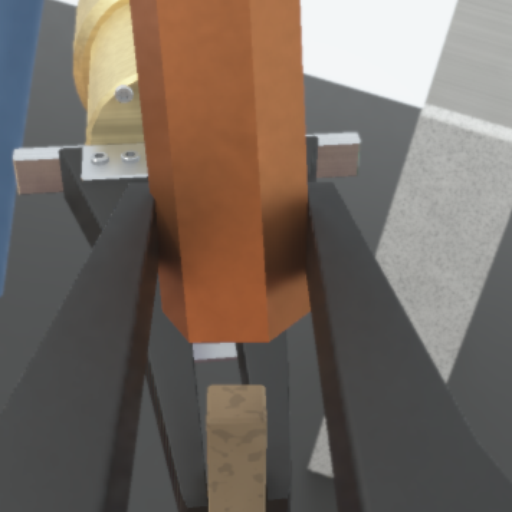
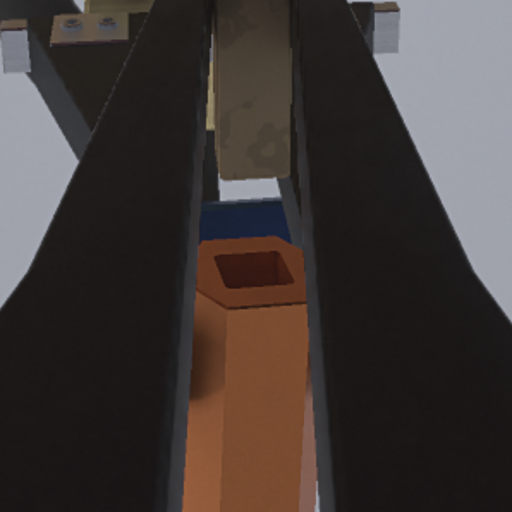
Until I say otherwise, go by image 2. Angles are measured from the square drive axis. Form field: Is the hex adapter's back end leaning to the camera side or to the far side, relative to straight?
The back end leans 7° to the camera side.
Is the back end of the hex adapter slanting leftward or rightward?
It slants leftward.
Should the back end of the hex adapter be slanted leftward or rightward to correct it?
It should be slanted rightward.
